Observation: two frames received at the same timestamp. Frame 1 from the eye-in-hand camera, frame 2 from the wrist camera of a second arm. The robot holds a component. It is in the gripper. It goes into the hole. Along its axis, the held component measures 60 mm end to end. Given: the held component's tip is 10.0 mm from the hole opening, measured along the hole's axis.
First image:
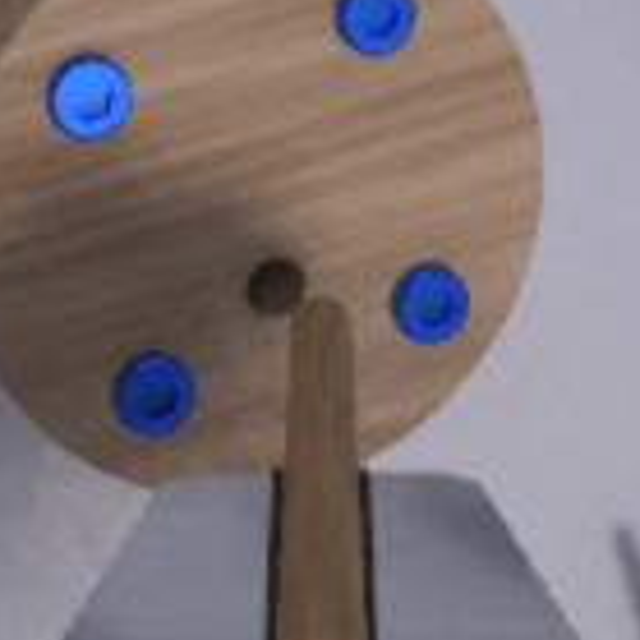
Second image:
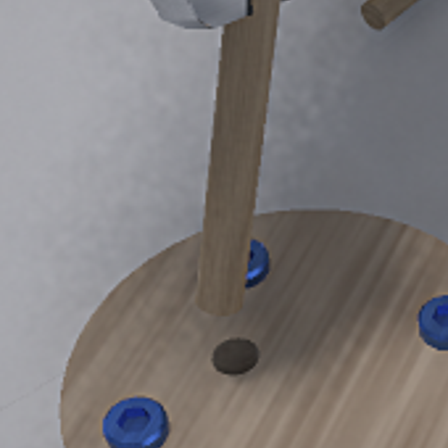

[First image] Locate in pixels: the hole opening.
[275, 288]
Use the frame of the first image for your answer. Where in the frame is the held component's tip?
[321, 326]
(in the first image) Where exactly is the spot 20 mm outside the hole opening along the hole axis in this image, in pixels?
[357, 370]
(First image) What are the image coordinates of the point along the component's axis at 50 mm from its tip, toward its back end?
[320, 602]
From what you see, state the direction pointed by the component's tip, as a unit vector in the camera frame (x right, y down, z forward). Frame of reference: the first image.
[0.00, -0.10, 0.99]
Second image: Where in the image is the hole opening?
[235, 356]
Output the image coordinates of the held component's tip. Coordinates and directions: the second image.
[219, 302]
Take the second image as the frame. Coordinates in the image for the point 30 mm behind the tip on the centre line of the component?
[248, 44]
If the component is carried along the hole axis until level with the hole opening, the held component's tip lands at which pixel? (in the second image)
[231, 359]
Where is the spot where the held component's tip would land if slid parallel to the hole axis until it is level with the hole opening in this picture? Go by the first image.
[282, 287]
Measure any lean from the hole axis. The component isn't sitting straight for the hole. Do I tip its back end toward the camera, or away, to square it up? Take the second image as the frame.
Toward
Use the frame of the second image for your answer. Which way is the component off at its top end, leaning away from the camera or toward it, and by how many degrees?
Away from the camera, 12°
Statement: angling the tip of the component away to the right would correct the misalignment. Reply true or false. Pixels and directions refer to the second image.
true
